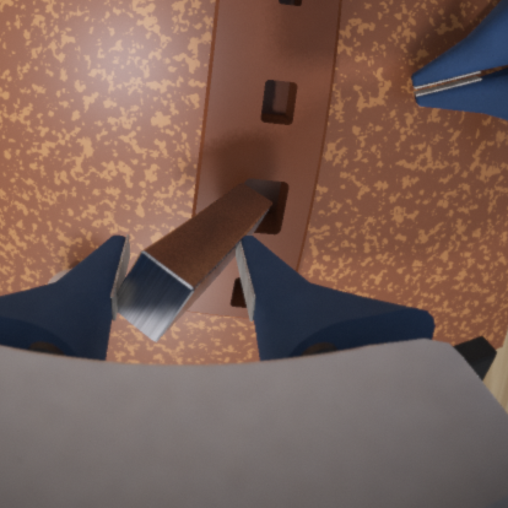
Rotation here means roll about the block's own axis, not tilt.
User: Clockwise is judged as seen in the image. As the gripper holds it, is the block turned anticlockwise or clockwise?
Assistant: clockwise

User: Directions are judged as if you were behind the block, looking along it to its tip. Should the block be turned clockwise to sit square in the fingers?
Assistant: no

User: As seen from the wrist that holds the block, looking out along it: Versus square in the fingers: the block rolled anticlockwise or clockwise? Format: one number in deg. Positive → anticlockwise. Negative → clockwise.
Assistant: -29
